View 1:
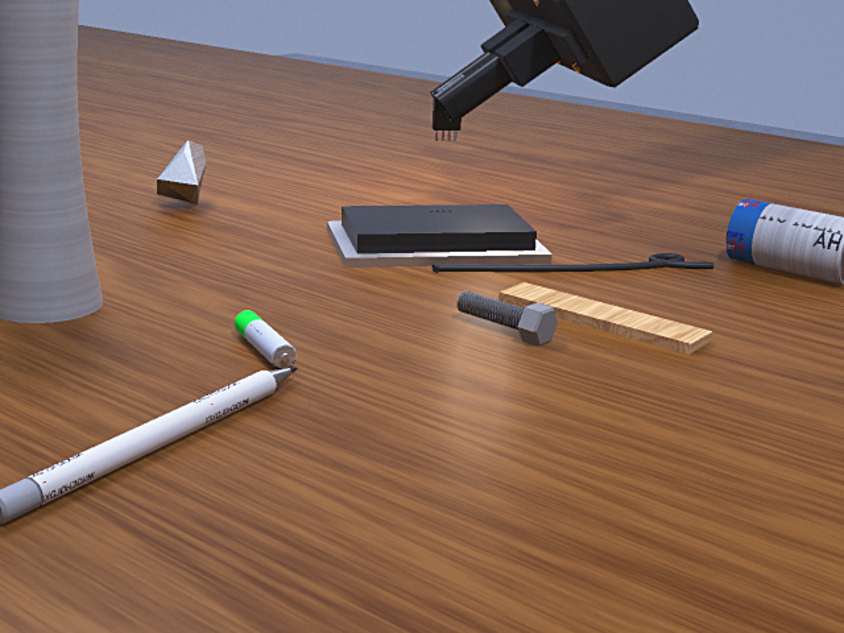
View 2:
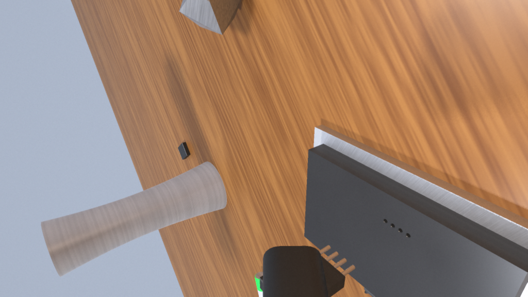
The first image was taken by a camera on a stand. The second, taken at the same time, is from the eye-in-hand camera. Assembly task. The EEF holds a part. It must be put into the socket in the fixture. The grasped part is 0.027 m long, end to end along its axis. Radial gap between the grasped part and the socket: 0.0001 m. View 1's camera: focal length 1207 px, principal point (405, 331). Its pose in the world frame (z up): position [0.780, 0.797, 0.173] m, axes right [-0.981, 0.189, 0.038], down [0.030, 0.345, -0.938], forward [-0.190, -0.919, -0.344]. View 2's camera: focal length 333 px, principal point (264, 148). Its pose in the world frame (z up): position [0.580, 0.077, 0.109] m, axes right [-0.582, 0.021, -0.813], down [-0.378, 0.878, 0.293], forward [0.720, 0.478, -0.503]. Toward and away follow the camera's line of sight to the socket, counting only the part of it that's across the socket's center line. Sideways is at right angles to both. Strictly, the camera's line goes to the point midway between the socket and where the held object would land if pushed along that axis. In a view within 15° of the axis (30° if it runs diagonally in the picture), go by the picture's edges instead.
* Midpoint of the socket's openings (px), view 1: (440, 211)
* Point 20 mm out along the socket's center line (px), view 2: (363, 250)
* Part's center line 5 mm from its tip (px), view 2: (329, 263)
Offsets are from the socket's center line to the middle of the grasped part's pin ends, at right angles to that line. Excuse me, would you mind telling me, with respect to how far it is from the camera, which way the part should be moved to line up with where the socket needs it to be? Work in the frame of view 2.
Farther from the camera
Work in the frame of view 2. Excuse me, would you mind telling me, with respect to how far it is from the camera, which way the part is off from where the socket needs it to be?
Too near the camera
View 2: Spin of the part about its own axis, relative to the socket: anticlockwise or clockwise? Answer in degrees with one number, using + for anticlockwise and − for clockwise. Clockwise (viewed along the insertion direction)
0.0
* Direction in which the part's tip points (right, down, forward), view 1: [-0.04, 0.94, 0.35]
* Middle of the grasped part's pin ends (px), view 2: (340, 256)
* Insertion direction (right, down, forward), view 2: [0.81, -0.29, 0.50]
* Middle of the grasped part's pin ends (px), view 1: (445, 140)
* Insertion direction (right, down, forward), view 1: [-0.04, 0.94, 0.34]
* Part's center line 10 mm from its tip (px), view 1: (446, 122)
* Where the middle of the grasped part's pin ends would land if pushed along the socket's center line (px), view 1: (442, 206)
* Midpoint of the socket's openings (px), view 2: (396, 228)
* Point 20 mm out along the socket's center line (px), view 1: (442, 175)
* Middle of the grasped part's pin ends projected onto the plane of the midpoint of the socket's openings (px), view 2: (408, 212)
